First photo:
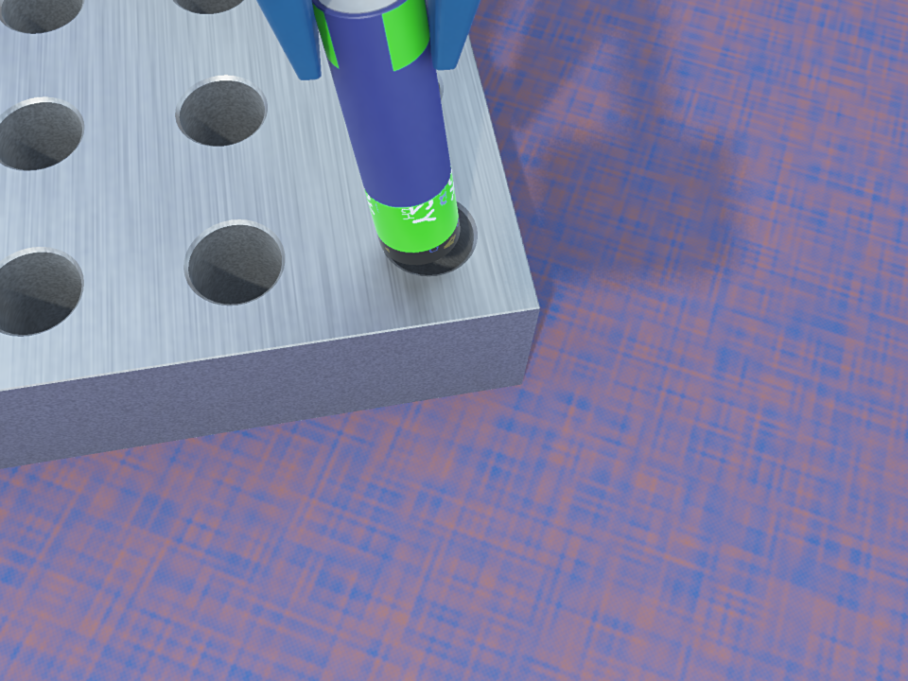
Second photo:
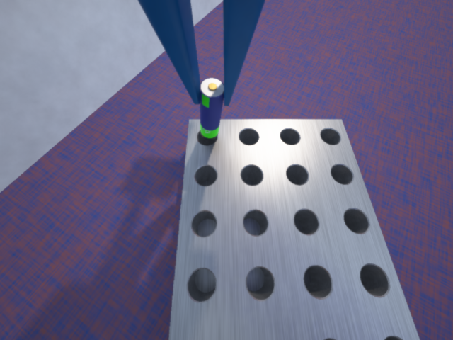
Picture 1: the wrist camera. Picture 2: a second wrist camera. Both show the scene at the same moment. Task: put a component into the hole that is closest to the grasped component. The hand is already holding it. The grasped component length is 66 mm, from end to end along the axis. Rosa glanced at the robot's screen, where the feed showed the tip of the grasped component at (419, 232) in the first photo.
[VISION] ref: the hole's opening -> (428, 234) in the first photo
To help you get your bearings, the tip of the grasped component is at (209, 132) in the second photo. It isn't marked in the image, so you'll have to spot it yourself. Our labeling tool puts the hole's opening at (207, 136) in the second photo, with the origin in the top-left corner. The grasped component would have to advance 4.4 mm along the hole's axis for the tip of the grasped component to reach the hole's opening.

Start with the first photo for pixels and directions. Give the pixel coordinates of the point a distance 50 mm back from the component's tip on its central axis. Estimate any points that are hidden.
(380, 53)
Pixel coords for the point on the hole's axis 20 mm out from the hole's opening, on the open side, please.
(428, 180)
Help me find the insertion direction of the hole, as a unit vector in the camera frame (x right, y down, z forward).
[-0.02, 0.44, 0.90]
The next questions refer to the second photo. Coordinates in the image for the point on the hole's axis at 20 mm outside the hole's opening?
(205, 124)
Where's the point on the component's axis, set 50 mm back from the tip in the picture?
(211, 101)
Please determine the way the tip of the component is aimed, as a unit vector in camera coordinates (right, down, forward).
[-0.13, 0.34, 0.93]
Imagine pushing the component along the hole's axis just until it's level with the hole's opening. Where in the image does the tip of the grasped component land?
(209, 134)
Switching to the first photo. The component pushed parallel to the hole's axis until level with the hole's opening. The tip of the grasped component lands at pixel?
(419, 243)
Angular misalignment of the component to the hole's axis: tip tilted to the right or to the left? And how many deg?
right, 7 deg
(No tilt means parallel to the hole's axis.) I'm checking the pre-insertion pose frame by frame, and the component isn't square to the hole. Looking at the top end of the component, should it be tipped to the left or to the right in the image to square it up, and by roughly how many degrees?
To the right, about 7°
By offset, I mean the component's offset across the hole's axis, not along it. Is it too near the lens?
Yes
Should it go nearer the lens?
No
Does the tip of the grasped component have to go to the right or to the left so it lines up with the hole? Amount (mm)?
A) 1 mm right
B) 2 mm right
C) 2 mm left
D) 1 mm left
B
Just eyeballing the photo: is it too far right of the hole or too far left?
It's too far left.
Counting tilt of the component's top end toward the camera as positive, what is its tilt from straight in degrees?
-5°
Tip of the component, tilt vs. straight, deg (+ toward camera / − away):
5°
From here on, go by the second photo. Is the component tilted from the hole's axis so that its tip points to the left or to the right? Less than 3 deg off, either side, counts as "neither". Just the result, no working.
left
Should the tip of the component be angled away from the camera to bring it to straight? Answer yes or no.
no
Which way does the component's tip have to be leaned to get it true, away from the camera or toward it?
Toward
